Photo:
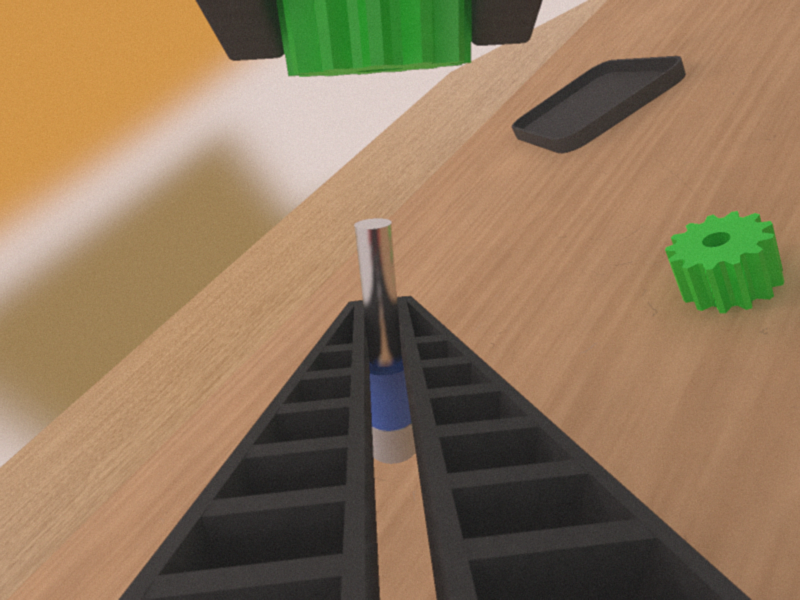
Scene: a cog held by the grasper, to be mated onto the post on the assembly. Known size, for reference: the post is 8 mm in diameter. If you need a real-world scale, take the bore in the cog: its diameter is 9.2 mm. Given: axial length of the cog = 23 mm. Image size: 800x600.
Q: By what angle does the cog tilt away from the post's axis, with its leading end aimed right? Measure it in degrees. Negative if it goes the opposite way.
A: 0
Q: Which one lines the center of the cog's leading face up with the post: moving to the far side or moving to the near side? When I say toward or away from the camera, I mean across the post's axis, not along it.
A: near side
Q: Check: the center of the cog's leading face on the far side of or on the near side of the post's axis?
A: far side
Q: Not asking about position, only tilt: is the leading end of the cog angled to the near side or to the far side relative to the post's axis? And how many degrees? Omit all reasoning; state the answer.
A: 0°
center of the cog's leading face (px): x=379, y=70
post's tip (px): x=372, y=223
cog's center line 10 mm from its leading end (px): x=375, y=9
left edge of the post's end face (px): x=354, y=225
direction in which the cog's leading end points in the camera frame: [0.07, 0.90, 0.43]
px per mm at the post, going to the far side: 1.2
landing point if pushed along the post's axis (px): x=391, y=218
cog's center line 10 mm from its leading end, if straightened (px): x=375, y=9
